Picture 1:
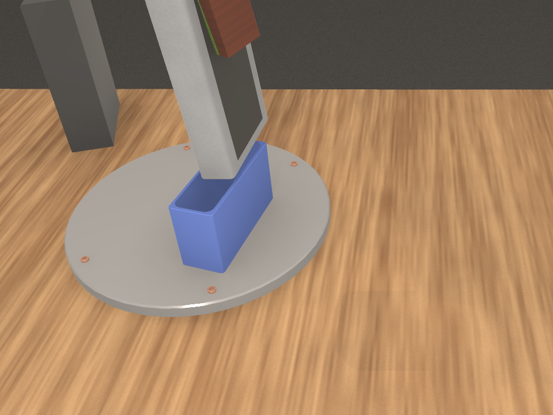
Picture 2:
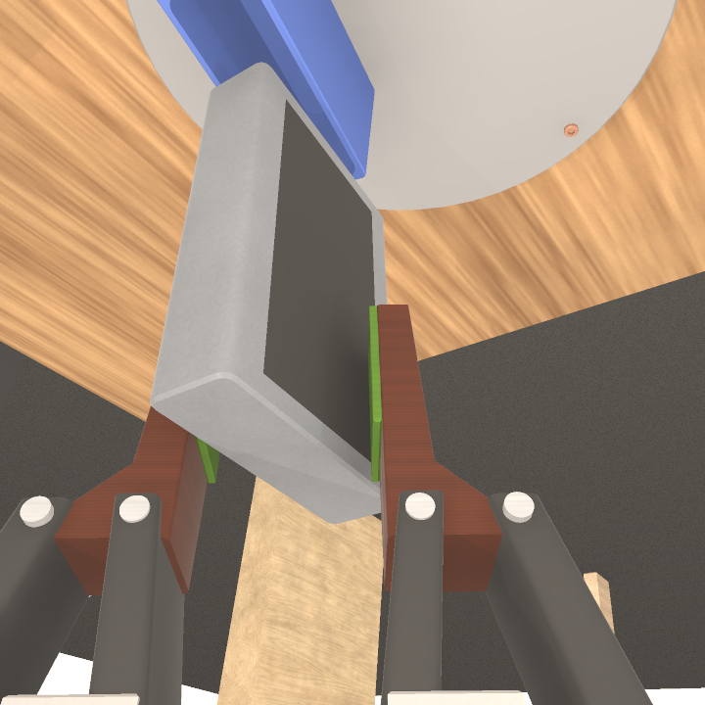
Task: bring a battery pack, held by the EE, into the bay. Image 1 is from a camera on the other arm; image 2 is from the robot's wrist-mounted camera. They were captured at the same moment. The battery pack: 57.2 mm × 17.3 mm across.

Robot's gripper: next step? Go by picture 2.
Swing the battery pack's rear end 4.4° left and 4.1° farther from the camera, pivoting on its leading end. Turn it 6.2° clockwise, as seen from its rear end. Move the battery pack 11.0 mm left and 15.1 mm closer to the camera. Then guide it straight in.
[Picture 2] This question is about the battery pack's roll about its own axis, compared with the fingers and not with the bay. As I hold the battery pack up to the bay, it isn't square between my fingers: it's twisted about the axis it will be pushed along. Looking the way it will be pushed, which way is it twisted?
Counterclockwise
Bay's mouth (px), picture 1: (220, 172)
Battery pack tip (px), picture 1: (237, 147)
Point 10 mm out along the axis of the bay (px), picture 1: (217, 155)
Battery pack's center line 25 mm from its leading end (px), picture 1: (224, 102)
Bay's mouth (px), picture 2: (271, 95)
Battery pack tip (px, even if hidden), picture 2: (303, 161)
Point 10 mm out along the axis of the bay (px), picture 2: (265, 122)
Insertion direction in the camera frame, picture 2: [0.08, -0.83, 0.56]
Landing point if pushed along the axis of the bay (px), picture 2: (305, 154)
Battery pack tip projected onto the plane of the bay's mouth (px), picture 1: (237, 152)
